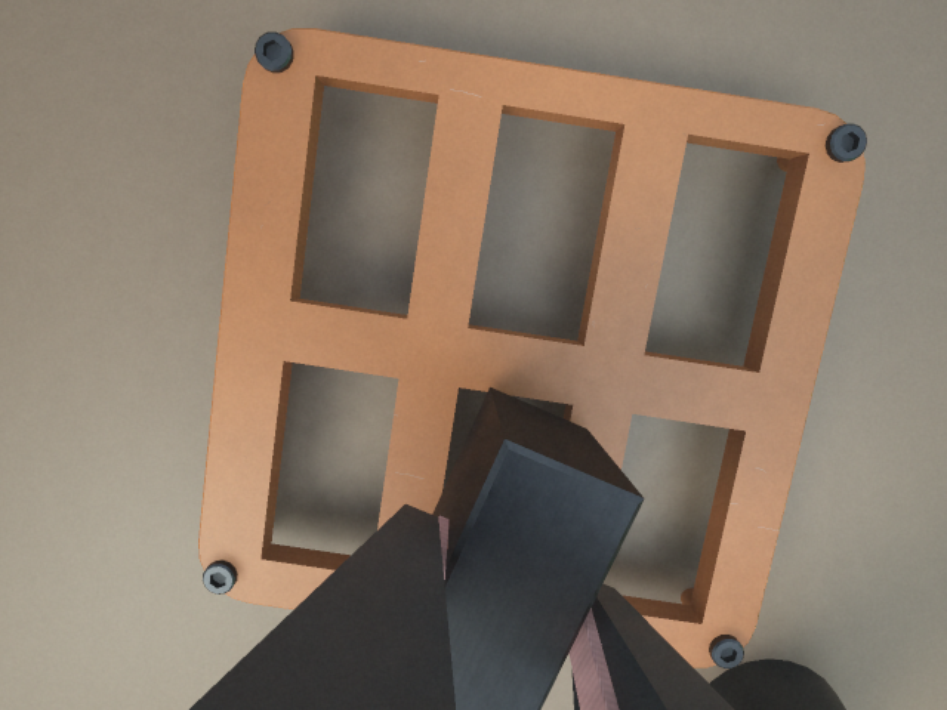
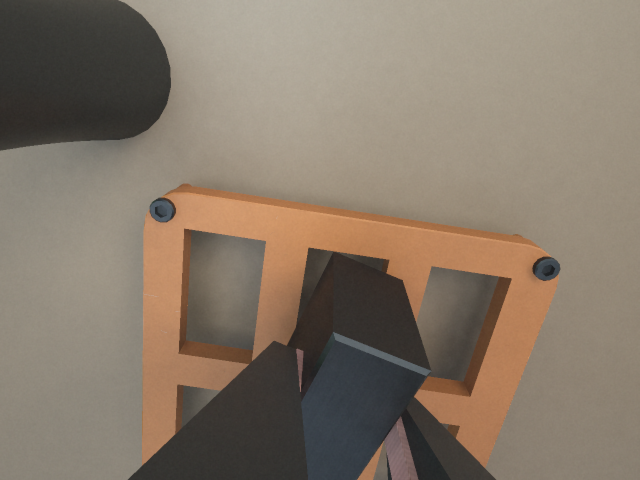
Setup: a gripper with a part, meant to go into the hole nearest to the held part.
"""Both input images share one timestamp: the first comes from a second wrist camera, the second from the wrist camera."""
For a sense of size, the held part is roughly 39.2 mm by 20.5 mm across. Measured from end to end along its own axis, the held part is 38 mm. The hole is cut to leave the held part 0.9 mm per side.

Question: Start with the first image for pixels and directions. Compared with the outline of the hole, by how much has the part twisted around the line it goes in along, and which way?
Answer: Clockwise, 15°.
